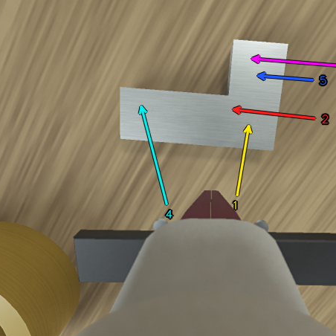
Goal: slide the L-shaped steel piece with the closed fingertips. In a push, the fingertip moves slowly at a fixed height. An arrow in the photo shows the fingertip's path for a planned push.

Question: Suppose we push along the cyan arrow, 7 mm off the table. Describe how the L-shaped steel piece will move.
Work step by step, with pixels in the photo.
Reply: The push goes from (166, 204) to (141, 106).
In the photo, it goes mostly up.
The center of mass is at (212, 107).
The push's line passes left of the center of mass.
Pushing up, left of the center of mass, turns it clockwise.
Answer: It slides, and turns clockwise by about 20° (seen from above).
